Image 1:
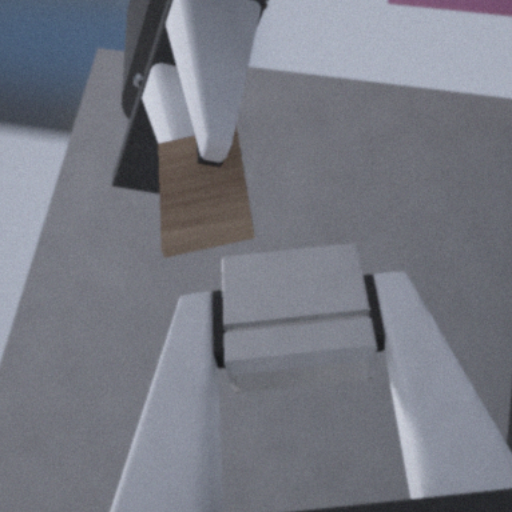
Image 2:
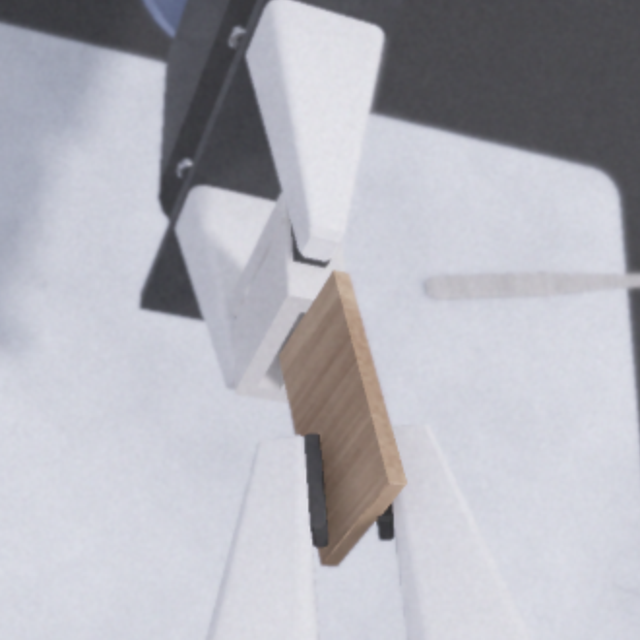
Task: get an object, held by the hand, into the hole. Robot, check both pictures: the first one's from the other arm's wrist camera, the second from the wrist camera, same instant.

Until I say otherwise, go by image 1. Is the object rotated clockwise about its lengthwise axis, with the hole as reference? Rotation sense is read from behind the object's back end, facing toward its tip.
yes
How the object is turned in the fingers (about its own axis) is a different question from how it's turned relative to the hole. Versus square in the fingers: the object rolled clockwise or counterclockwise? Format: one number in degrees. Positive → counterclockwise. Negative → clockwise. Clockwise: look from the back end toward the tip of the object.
-30
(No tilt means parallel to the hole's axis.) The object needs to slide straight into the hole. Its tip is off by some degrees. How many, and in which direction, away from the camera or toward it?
6 degrees, toward the camera.
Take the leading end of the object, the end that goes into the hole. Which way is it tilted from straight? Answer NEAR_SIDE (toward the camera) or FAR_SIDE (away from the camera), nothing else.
NEAR_SIDE
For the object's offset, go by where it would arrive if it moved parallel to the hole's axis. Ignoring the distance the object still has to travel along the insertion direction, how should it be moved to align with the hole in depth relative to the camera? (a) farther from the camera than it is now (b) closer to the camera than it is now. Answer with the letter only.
a
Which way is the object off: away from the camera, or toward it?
toward
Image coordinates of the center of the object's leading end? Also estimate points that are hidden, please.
(208, 244)
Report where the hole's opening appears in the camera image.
(291, 265)
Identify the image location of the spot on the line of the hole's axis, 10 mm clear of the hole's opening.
(286, 227)
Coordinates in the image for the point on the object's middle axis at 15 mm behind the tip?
(203, 195)
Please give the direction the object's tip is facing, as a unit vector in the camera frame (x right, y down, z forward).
[0.14, 0.64, -0.76]
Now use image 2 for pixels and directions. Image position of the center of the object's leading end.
(312, 314)
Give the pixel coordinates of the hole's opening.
(289, 352)
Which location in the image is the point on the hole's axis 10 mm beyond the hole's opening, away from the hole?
(292, 403)
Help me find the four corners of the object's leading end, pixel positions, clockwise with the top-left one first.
(333, 268), (349, 271), (294, 357), (278, 354)
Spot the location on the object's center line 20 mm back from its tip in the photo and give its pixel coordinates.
(338, 424)
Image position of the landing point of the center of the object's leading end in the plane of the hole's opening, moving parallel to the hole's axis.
(310, 285)
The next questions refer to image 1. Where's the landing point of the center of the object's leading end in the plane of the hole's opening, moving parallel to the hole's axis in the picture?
(208, 266)
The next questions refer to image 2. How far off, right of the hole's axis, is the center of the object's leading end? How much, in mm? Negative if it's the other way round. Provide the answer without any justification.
4.0
